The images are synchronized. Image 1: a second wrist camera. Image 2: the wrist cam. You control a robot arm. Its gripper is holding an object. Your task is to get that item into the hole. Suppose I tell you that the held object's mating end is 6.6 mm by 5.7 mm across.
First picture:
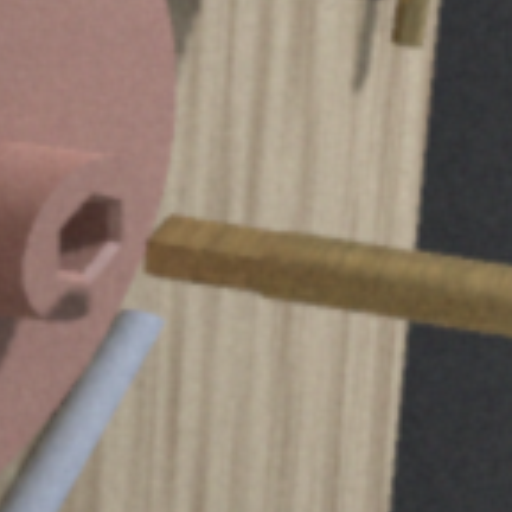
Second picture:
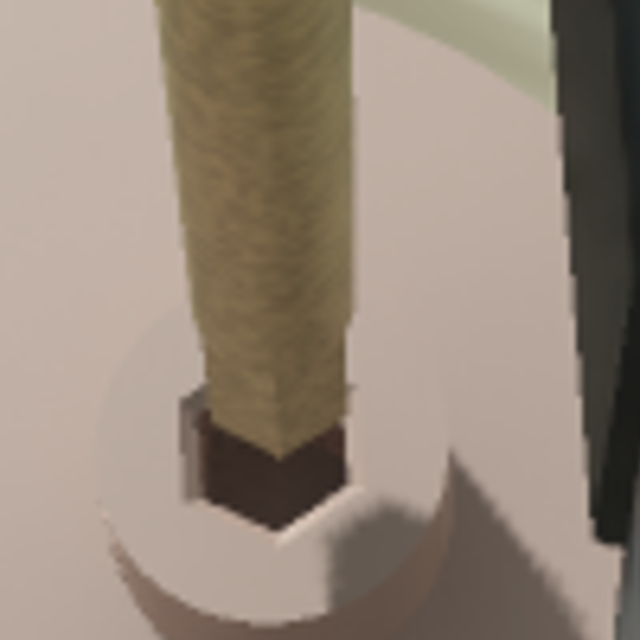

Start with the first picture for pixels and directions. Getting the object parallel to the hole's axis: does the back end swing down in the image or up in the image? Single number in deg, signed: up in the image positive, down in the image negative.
+1.9

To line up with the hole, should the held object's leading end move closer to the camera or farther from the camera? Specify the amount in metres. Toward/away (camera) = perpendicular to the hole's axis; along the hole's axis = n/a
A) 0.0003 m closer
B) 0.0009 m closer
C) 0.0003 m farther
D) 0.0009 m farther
B

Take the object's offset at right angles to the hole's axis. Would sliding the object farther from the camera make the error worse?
Yes

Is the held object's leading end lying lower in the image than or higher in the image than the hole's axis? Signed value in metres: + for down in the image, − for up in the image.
-0.0001
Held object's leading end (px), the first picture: (163, 245)
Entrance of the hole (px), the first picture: (91, 237)
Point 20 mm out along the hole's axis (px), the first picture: (325, 267)
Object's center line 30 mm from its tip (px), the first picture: (497, 299)
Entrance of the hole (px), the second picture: (271, 444)
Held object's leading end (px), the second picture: (278, 384)
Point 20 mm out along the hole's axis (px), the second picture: (242, 260)
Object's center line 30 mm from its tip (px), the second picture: (259, 82)
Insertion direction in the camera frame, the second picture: [0.04, 0.58, 0.81]
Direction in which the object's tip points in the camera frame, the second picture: [0.01, 0.57, 0.82]
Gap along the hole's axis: 0.0055 m
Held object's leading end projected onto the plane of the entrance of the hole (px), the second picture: (285, 430)
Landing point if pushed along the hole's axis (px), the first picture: (98, 237)
